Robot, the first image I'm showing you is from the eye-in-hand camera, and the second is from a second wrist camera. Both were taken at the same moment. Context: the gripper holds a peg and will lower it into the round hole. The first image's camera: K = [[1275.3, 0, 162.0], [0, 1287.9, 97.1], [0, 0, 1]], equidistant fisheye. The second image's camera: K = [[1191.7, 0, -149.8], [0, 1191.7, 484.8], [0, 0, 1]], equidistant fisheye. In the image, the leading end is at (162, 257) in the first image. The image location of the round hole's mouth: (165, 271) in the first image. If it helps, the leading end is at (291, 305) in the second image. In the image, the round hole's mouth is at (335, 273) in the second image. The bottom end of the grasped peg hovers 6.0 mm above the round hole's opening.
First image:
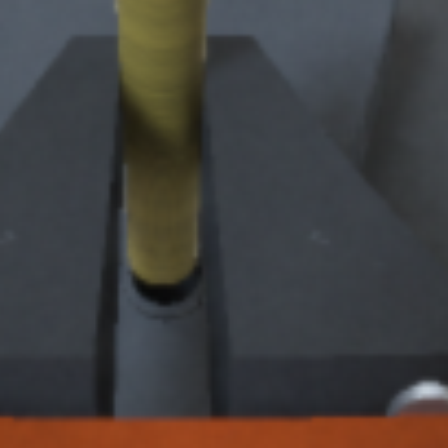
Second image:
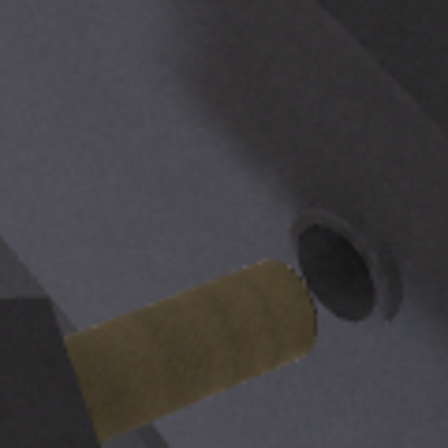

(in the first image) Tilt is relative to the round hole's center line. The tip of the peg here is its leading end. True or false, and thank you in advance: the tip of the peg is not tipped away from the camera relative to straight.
True
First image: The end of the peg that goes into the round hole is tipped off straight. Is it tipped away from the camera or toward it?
toward
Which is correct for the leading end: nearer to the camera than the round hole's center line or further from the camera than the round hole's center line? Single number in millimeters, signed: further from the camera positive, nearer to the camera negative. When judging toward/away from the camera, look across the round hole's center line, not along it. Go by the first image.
-0.2
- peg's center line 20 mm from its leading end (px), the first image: (162, 176)
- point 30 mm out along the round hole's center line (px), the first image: (146, 184)
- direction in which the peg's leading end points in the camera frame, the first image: [0.00, 0.60, 0.80]
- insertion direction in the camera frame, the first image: [0.08, 0.46, 0.88]
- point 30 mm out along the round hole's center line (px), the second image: (84, 441)
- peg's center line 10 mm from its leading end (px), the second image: (201, 342)
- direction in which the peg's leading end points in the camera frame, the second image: [0.92, -0.37, 0.15]
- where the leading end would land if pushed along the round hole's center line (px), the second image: (336, 274)
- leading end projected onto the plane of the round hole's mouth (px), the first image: (165, 272)
